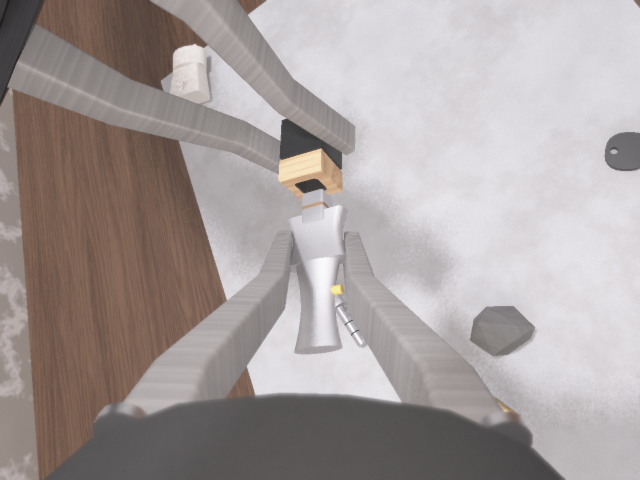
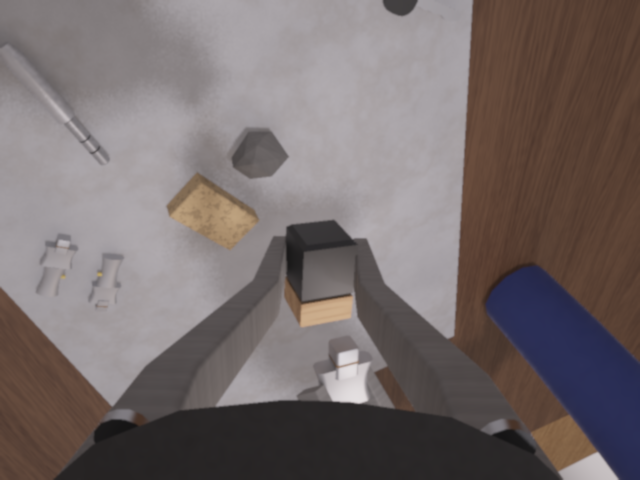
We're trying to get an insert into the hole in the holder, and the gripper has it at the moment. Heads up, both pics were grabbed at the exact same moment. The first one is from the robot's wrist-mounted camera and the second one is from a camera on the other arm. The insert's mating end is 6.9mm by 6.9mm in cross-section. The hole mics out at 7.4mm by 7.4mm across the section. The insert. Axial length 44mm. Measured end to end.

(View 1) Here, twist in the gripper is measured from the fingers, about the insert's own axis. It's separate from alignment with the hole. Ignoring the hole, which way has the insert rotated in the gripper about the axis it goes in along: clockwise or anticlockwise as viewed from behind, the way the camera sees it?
anticlockwise

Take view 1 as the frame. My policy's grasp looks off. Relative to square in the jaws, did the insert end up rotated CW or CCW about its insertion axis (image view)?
CCW

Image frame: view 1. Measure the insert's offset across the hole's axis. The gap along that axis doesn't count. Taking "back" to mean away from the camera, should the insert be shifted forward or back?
back

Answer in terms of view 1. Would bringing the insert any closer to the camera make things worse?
Yes

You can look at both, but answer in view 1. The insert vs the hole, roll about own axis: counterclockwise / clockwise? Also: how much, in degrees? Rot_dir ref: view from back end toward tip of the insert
0°

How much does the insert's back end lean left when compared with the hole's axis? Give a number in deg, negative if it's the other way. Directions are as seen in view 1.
-1

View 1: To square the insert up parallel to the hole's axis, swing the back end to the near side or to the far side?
far side

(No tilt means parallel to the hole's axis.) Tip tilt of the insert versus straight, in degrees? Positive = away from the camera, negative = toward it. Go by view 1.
+3°
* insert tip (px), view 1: [317, 197]
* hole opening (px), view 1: [311, 187]
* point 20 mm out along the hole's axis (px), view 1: [309, 246]
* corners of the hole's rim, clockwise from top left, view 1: [294, 184], [315, 178], [327, 189], [306, 194]
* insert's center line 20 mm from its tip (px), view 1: [317, 261]
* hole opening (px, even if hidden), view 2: [316, 308]
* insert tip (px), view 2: [343, 343]
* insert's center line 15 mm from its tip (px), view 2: [342, 385]
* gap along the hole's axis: 9 mm
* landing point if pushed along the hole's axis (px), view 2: [346, 319]
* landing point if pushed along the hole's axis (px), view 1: [317, 171]
